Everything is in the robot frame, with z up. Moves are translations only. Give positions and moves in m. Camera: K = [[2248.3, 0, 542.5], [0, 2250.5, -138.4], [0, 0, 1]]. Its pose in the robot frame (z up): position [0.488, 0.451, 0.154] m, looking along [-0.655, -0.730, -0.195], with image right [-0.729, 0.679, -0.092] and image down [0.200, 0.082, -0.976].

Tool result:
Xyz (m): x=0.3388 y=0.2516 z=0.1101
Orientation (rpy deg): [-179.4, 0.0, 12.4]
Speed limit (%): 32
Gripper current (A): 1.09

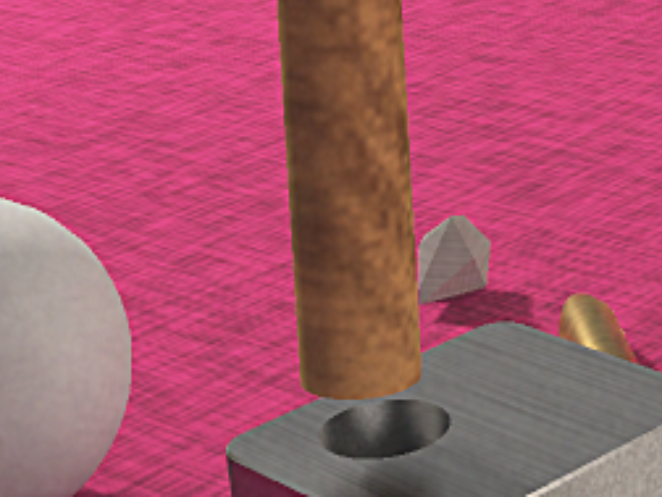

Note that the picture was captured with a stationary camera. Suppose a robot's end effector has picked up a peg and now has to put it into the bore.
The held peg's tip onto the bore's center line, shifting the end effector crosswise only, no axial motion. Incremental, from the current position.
x=-0.0034 y=-0.0013 z=0.0000
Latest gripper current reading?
1.09 A
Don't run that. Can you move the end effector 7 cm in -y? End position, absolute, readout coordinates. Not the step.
x=0.3388 y=0.1816 z=0.1101
